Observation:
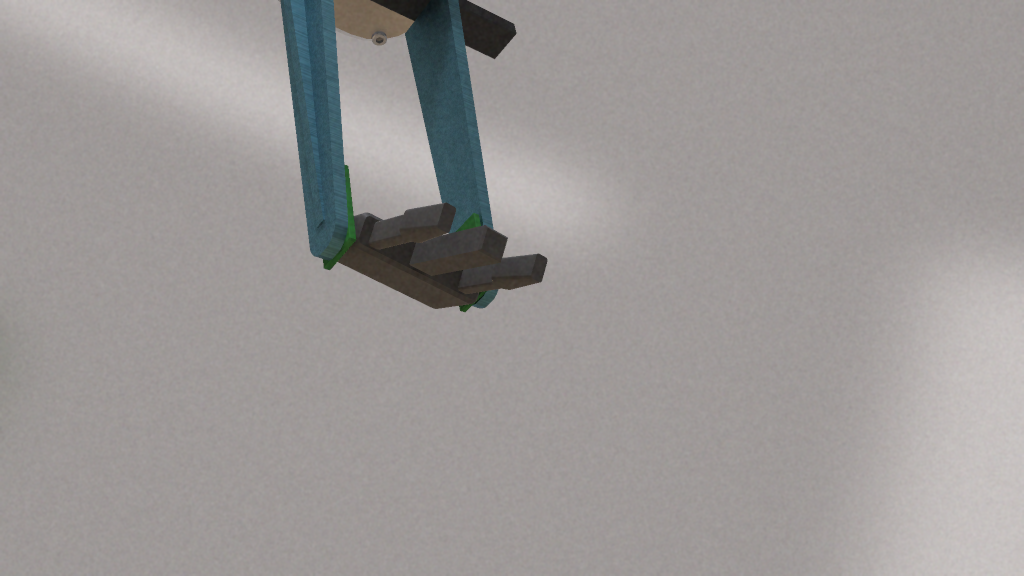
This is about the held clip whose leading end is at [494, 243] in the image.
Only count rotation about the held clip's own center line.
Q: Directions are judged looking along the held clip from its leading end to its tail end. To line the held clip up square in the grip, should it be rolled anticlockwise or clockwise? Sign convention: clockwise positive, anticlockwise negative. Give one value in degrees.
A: -7.8
